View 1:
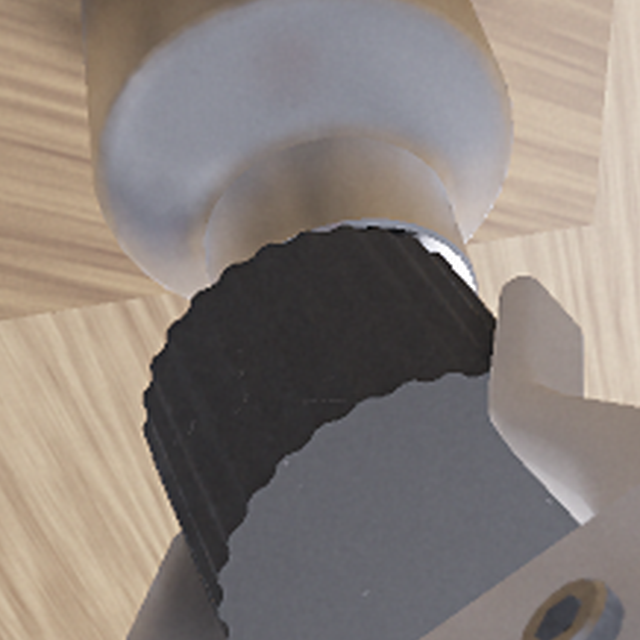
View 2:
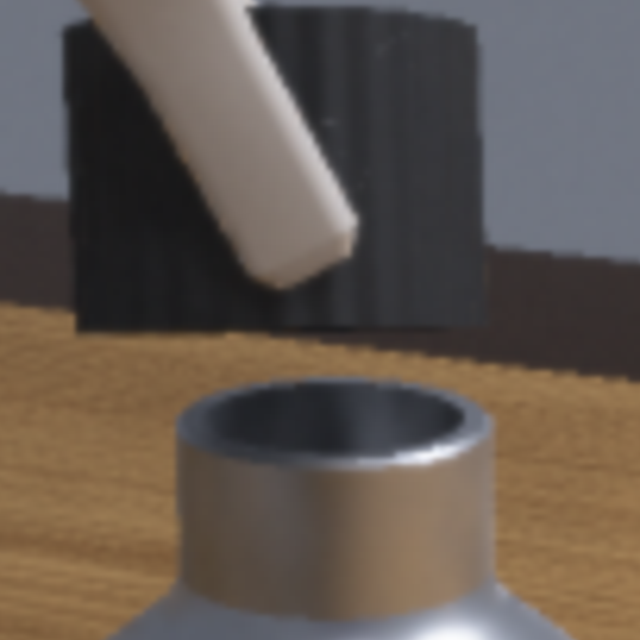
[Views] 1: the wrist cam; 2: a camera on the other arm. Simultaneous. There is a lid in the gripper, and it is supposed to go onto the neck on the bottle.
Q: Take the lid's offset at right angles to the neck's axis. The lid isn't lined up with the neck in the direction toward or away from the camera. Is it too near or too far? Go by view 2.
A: Too near
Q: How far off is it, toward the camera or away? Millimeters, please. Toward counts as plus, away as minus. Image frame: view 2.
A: +2.8 mm
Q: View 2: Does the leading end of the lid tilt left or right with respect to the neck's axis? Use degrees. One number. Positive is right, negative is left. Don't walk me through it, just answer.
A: +1.3
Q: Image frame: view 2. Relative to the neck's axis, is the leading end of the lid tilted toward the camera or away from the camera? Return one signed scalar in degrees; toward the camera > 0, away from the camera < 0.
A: +14.7
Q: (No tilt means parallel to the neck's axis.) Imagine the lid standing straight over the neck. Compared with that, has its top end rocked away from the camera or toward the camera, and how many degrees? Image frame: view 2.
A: Away from the camera, 14.7 degrees.
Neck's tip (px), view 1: (352, 321)
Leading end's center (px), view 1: (318, 378)
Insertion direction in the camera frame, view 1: [-0.29, -0.62, 0.73]
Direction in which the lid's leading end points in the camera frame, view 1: [-0.47, -0.44, 0.76]
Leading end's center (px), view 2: (284, 330)
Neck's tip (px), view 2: (335, 416)
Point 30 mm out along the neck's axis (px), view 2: (330, 66)
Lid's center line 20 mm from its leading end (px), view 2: (274, 89)
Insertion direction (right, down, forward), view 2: [-0.04, 0.95, 0.32]
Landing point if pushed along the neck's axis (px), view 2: (286, 425)
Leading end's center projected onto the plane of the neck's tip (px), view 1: (305, 318)
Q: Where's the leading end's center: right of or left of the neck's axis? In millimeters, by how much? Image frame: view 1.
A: Left, 4.5 mm
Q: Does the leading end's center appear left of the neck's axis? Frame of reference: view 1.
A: Yes
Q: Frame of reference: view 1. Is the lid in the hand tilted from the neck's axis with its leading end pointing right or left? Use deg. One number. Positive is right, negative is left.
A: -12.0
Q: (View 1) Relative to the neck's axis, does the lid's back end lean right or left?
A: Right
